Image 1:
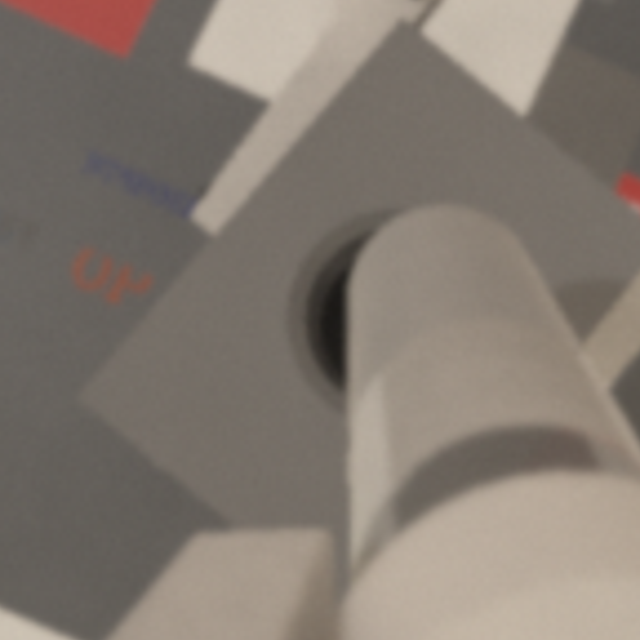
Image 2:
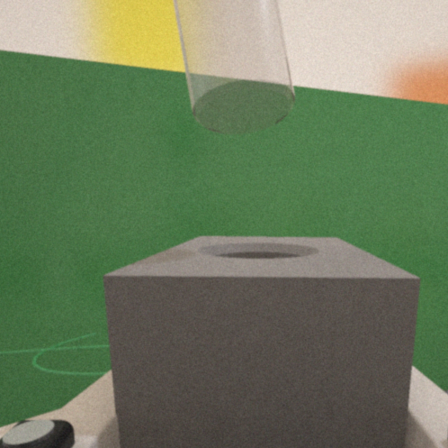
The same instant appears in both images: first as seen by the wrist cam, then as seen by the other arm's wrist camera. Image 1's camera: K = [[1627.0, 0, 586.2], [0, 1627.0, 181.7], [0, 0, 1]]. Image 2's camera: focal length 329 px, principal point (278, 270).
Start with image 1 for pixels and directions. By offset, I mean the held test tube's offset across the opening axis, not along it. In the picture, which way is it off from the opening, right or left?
right

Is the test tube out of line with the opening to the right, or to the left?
right

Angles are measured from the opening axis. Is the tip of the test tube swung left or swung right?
It's swung left.

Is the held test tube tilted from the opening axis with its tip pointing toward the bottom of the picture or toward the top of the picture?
up

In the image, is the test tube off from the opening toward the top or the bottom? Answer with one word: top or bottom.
top
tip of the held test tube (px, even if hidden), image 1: (442, 295)
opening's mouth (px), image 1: (398, 317)
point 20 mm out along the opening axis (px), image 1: (399, 313)
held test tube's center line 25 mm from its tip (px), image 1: (460, 357)
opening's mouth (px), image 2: (258, 249)
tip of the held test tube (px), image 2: (245, 114)
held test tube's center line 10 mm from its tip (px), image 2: (236, 60)
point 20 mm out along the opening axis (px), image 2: (258, 150)
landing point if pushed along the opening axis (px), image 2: (246, 251)
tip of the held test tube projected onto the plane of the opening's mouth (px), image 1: (435, 303)

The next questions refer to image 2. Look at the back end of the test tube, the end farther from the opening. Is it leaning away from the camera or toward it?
Away

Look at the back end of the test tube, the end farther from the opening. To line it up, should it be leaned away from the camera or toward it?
Toward it
